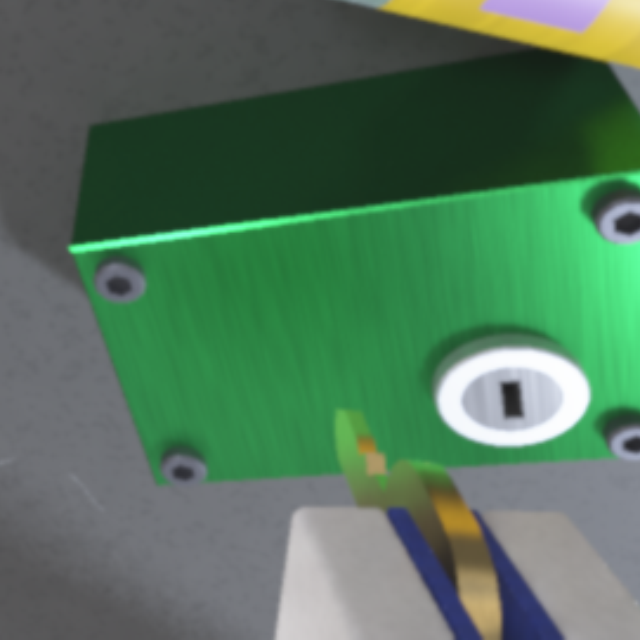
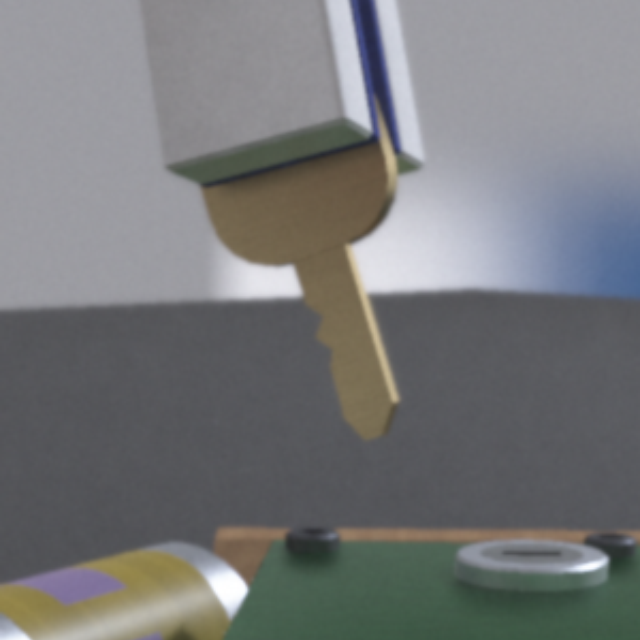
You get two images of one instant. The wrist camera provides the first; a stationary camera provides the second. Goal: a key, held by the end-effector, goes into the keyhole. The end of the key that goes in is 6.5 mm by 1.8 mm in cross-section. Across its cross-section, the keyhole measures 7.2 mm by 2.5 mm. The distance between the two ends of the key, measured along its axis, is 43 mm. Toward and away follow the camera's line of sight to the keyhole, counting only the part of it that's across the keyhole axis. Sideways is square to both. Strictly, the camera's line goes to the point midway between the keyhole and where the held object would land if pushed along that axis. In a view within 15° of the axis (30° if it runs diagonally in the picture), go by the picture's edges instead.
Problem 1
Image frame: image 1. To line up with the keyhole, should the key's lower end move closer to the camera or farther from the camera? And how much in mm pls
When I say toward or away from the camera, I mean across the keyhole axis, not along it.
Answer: 19.4 mm farther
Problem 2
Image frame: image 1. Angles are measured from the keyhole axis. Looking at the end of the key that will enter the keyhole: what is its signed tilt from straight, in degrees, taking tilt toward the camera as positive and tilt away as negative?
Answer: -19°
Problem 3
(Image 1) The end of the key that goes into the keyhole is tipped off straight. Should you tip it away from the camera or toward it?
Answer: toward
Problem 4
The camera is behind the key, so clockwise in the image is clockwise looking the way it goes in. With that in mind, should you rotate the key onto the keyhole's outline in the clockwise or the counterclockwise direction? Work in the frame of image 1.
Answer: Rotate it in the counterclockwise direction.
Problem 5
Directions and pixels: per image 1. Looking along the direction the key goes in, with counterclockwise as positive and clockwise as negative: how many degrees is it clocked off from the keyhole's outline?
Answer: -19°
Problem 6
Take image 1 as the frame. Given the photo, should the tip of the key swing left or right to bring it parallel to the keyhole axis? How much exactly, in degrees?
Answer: 10° right
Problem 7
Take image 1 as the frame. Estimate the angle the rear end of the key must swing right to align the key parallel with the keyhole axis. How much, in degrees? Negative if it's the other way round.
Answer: -10
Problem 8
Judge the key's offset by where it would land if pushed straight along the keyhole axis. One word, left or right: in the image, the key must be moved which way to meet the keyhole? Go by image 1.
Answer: right
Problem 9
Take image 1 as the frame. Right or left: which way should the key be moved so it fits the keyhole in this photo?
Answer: right
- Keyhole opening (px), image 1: (512, 399)
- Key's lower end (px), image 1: (344, 418)
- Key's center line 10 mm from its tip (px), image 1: (365, 467)
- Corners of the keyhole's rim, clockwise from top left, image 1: (499, 381), (520, 379), (524, 417), (503, 418)
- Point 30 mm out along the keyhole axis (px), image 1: (584, 622)
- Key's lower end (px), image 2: (376, 437)
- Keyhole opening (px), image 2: (532, 553)
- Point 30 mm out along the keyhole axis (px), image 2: (541, 307)
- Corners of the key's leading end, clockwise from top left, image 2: (365, 440), (381, 435), (388, 433), (371, 439)
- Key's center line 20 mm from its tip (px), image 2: (324, 262)
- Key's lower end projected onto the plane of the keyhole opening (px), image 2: (371, 588)
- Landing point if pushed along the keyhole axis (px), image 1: (328, 314)
